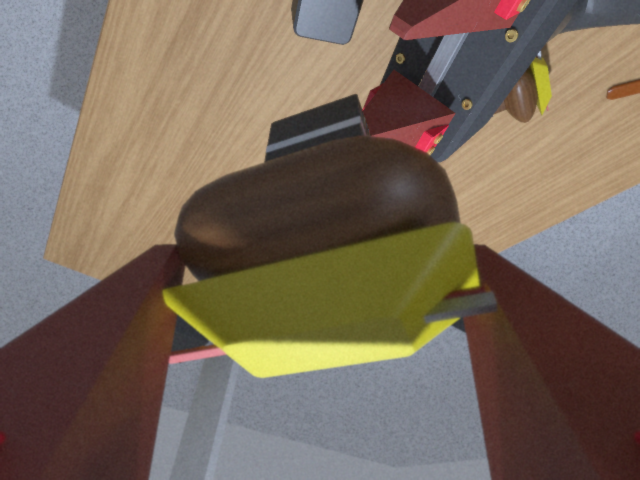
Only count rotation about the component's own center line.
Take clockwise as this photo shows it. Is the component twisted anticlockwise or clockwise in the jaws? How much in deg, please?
21 degrees anticlockwise

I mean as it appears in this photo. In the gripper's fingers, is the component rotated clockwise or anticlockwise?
anticlockwise

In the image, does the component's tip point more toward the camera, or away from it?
away

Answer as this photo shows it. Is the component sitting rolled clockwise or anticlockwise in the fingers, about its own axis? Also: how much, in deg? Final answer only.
21 degrees anticlockwise
